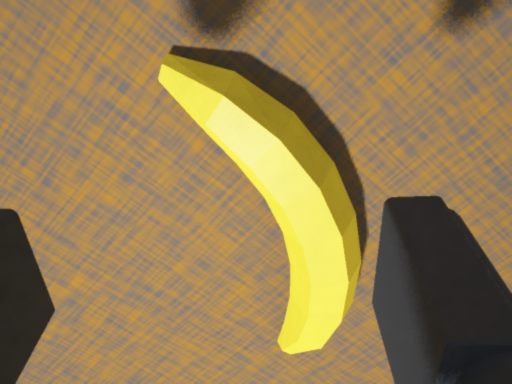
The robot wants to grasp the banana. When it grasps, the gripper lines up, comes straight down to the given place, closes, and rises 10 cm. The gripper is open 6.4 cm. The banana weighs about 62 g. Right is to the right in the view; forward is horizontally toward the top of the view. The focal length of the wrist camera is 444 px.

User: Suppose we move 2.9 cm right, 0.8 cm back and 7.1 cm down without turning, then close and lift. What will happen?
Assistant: A finger hits the banana on the way in.

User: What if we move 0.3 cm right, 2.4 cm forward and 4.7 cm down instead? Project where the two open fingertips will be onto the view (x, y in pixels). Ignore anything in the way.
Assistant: (106, 70) and (361, 59)

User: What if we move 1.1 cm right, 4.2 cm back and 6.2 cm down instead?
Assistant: (174, 241) and (354, 236)

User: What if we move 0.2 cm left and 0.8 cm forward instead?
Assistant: (14, 227) and (370, 217)

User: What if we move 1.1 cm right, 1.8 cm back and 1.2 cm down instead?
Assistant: (127, 291) and (402, 285)

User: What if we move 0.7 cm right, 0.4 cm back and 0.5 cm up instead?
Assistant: (70, 297) and (419, 289)
